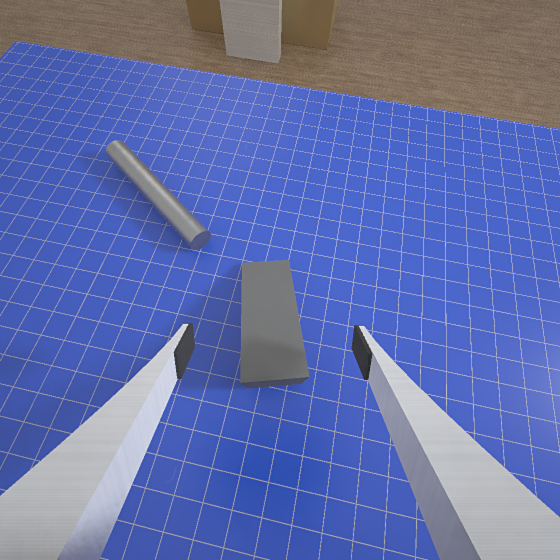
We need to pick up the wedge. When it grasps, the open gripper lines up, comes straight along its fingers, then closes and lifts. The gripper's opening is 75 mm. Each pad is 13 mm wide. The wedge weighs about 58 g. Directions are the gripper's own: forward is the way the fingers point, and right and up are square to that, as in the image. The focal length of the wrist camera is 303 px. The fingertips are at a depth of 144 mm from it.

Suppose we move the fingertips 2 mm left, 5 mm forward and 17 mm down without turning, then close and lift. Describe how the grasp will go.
It's held firmly, and lifts cleanly.

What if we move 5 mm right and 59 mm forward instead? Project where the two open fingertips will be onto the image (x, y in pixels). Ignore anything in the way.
(224, 286) and (338, 287)

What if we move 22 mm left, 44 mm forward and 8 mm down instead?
(177, 308) and (299, 309)

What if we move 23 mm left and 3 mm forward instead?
(147, 331) and (303, 333)

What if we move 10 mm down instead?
(196, 352) and (350, 354)

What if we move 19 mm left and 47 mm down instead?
(166, 411) and (308, 412)

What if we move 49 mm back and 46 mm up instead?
(132, 284) and (414, 288)

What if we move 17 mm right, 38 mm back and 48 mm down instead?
(221, 485) and (401, 485)

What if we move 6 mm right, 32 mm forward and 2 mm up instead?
(218, 300) and (349, 302)
